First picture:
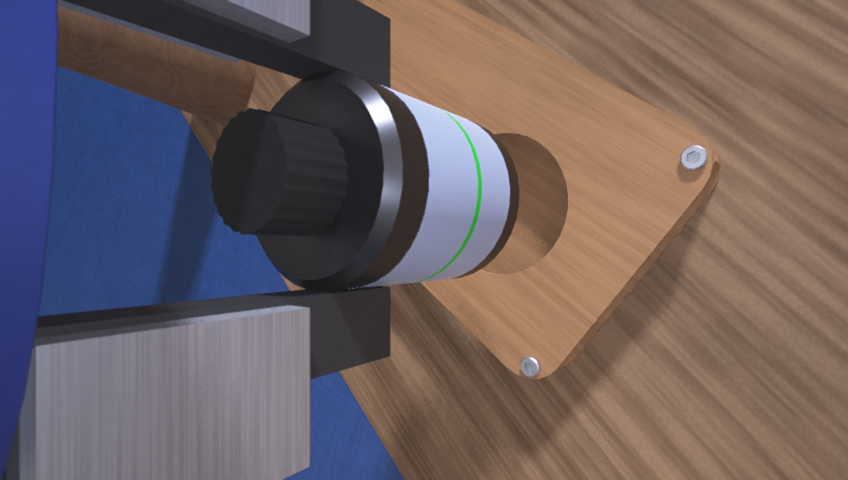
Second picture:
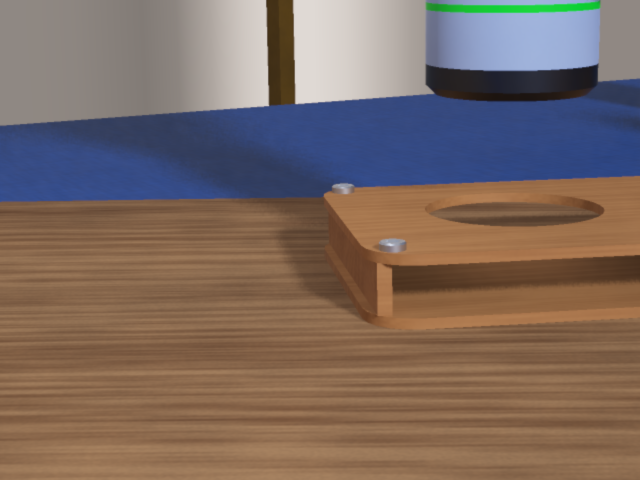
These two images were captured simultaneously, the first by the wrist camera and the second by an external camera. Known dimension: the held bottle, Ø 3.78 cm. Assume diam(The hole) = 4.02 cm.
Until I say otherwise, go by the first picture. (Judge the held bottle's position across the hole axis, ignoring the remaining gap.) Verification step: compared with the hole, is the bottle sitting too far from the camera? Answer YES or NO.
NO
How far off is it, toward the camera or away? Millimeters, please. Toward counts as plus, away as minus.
+0.8 mm
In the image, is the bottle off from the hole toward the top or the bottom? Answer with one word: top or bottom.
bottom
